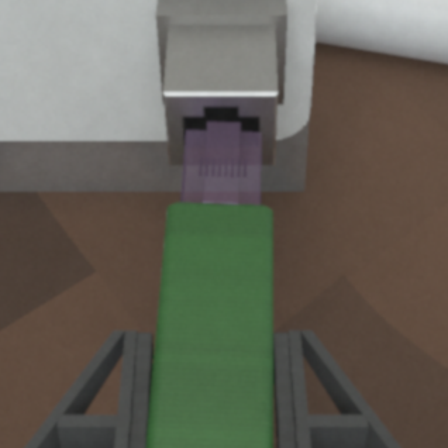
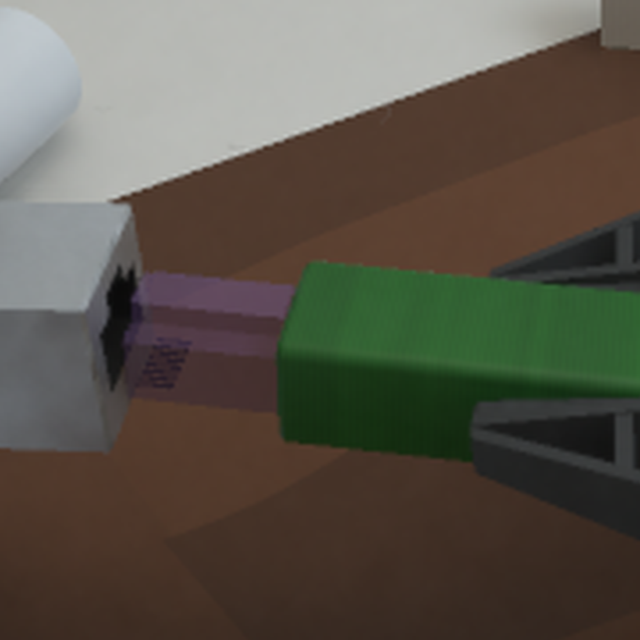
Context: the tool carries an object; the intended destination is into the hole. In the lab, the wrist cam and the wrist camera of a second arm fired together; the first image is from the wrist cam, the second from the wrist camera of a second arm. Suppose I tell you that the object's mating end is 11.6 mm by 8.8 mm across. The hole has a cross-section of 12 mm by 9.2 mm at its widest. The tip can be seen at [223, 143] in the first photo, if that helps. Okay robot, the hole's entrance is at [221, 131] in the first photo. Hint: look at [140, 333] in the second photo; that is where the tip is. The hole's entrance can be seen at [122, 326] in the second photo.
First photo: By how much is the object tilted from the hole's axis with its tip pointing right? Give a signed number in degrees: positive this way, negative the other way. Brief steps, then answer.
Tip at [223, 143]
30 mm back along its center line: [215, 319]
If it were straight, that would be at [221, 311]
The difference has a component of 5.1 px left
At about 7.44 px/mm, that's 5.1 / 7.44 = 0.7 mm
Its rear end leans asin(0.7 / 30) = 1° that way, so its tip points right
Final answer: 1
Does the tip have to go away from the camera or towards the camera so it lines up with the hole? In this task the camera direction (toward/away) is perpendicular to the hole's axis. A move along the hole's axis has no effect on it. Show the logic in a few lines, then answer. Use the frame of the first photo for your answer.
The first photo: tip at [223, 143], hole at [221, 131]
The second photo: tip at [140, 333], hole at [122, 326]
Let g be the gap along the axis, d the offset away from the first photo's camera, and s the offset to the right in the first photo
s ≈ 0.4 mm
In the first photo it looks 1.8 mm out along the axis: 0.74 g + 0.68 d = 1.8
In the second photo it looks 0.6 mm across the axis (down is positive): 0.8 d - 0.59 s = 0.6
Solving: g = 1.5 mm, d = 1.0 mm
Final answer: Towards
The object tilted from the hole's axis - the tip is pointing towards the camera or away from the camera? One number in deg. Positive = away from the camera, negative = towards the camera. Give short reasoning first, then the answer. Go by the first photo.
Tip at [223, 143]
30 mm back along its center line: [215, 319]
If it were straight, that would be at [221, 311]
The difference has a component of 9.0 px away from the camera
At about 4.12 px/mm, that's 9.0 / 4.12 = 2.2 mm
Its rear end leans asin(2.2 / 30) = 4° that way, so its tip points towards the camera
Final answer: -4
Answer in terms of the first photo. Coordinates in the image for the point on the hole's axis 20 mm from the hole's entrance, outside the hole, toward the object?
[219, 236]
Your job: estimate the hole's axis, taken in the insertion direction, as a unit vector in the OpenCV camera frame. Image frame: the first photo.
[0.02, -0.67, 0.74]
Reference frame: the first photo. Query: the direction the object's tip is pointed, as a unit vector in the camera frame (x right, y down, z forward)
[0.04, -0.72, 0.69]
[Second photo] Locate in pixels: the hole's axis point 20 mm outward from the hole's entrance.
[327, 332]
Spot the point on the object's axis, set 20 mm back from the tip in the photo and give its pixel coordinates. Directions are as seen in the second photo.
[344, 354]
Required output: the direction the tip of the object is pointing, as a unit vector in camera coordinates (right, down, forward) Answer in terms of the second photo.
[-0.99, -0.10, 0.10]
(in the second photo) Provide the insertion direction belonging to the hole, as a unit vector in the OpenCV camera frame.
[-0.99, -0.03, 0.12]
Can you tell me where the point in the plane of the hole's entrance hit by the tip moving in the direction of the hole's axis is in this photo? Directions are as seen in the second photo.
[125, 333]
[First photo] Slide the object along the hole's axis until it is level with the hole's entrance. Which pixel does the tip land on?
[223, 136]
